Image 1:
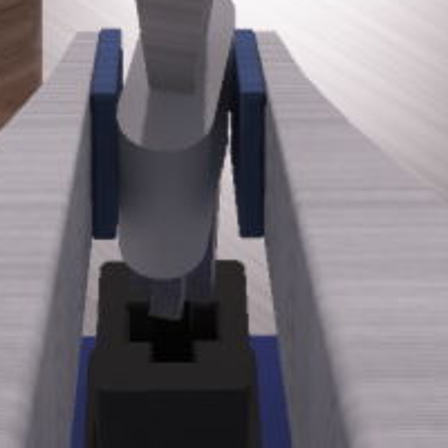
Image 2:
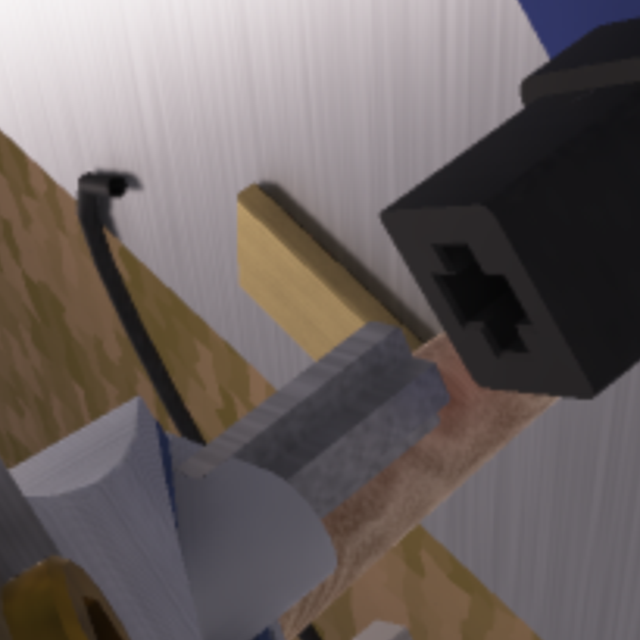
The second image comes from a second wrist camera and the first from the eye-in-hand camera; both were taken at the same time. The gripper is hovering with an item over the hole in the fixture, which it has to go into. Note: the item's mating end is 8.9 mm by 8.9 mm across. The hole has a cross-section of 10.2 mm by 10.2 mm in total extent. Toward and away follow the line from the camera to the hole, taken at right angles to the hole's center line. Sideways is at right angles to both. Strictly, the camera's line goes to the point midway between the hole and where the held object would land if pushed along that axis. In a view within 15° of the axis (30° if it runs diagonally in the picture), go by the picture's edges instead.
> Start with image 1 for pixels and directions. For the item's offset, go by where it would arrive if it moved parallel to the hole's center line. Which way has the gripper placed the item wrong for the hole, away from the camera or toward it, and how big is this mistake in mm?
Toward the camera, 2.0 mm.
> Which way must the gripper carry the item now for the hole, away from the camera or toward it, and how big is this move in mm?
Away from the camera, 2.0 mm.
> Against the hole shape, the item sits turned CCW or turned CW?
CW
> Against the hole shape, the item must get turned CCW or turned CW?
CCW
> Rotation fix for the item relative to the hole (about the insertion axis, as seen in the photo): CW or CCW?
CCW
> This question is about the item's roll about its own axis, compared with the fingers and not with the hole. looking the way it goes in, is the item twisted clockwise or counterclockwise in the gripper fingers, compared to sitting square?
clockwise
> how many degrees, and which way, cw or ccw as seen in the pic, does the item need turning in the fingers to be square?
11.4° ccw
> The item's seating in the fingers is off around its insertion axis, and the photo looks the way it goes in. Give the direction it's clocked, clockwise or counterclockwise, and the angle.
clockwise, 11.4°
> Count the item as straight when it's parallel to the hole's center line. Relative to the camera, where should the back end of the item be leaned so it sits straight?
Away from the camera
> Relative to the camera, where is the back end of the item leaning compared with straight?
Toward the camera
